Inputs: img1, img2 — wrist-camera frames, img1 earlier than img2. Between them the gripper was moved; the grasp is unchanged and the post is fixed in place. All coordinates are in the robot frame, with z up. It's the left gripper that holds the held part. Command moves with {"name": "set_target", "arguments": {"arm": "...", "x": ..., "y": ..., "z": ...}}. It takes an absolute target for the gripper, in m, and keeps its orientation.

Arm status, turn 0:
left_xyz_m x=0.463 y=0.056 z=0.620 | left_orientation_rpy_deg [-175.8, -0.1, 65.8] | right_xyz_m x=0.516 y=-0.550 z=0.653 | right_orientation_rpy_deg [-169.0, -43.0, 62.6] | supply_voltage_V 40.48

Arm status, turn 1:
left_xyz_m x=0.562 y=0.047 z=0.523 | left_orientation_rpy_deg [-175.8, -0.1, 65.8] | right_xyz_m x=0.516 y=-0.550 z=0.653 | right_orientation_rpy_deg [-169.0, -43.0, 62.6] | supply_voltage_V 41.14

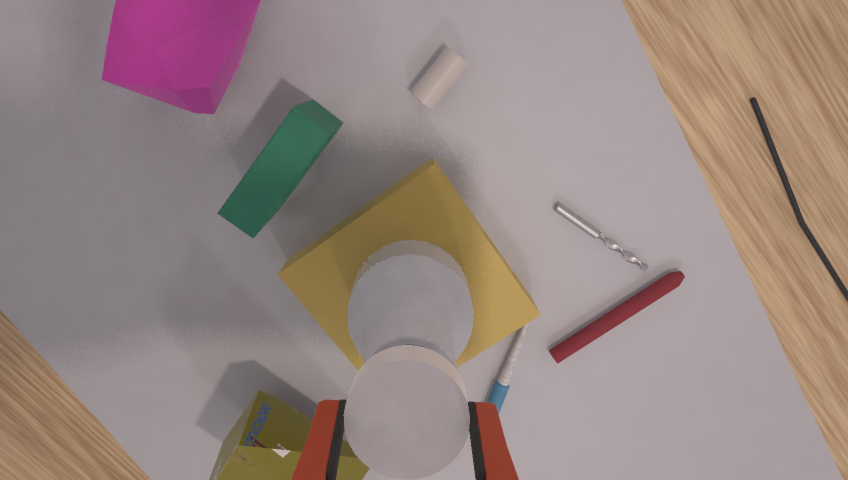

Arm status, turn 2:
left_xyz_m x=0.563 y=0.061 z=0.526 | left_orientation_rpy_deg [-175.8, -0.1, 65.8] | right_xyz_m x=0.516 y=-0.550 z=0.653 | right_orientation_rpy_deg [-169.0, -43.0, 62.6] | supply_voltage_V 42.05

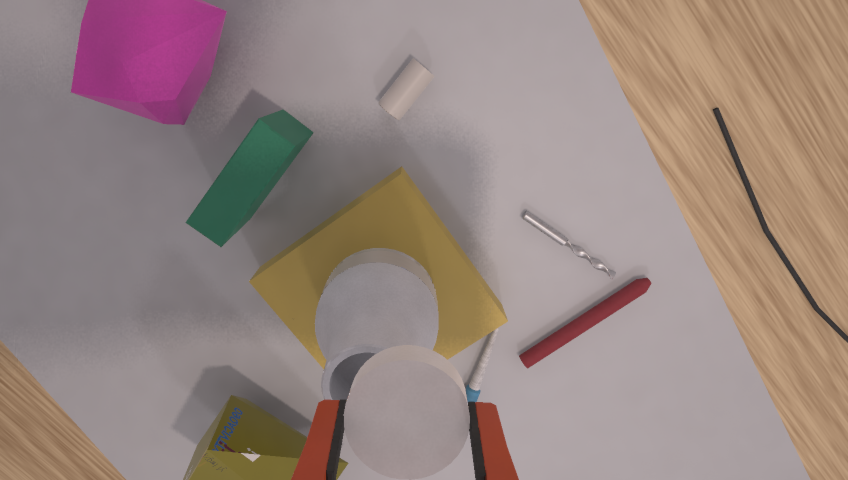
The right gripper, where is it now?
x=0.516 y=-0.550 z=0.653
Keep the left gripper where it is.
{"name": "set_target", "arguments": {"arm": "left", "x": 0.563, "y": 0.061, "z": 0.526}}
